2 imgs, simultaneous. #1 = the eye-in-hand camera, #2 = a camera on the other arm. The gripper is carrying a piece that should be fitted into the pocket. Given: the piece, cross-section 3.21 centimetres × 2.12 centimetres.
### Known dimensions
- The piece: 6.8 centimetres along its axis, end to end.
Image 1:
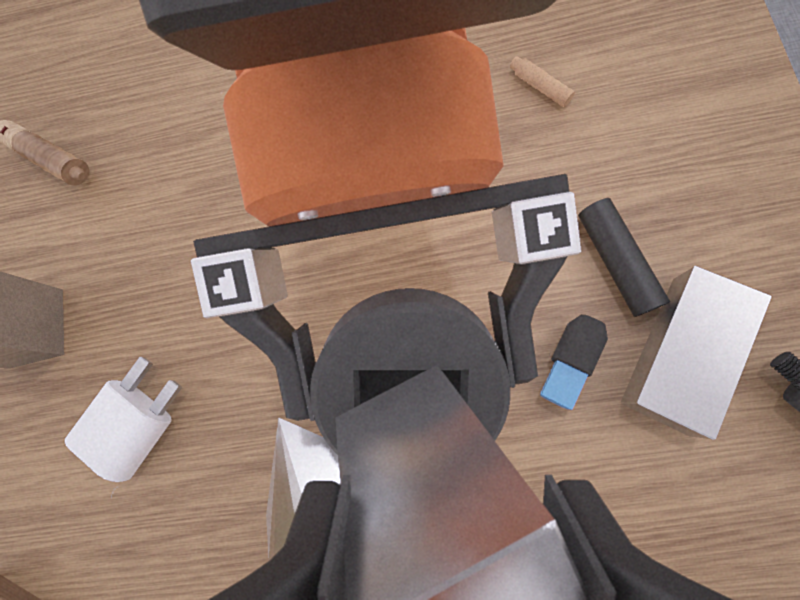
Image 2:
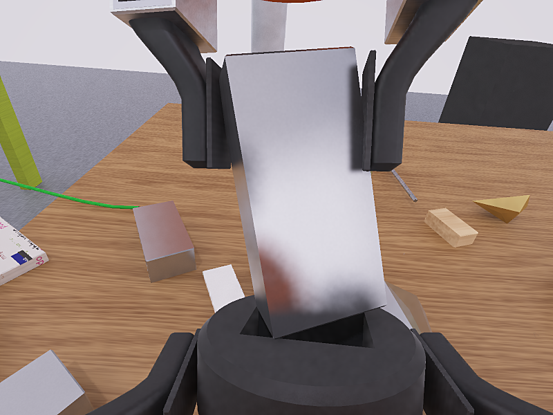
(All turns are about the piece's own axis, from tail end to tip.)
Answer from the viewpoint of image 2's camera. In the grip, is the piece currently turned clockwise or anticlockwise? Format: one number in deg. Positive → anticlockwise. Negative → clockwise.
24.9
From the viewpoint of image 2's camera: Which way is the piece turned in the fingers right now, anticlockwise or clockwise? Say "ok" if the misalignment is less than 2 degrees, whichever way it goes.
anticlockwise
